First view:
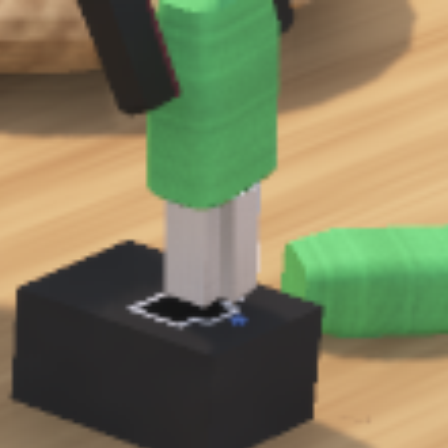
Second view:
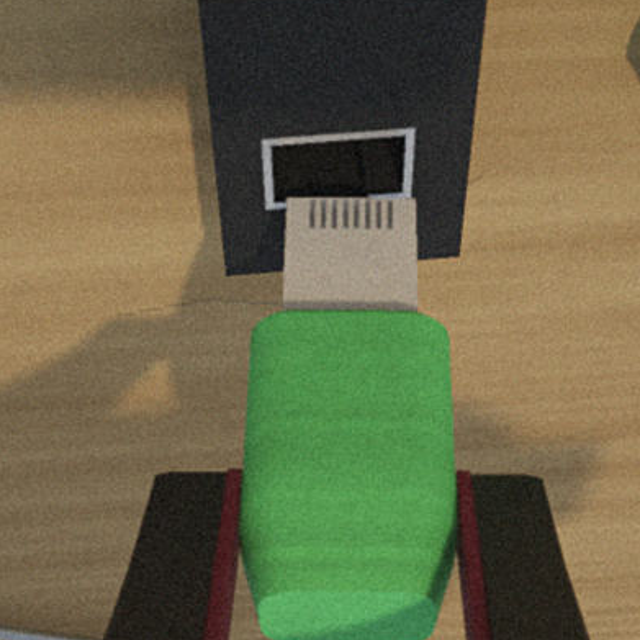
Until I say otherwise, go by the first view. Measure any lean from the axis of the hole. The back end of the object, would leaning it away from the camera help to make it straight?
Yes
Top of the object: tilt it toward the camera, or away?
Away
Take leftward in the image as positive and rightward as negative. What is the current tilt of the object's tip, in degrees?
-4°
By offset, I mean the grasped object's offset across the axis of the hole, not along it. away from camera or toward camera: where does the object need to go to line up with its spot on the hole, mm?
away from camera, 1 mm
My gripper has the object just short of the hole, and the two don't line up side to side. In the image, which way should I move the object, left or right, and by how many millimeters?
Left, 3 mm
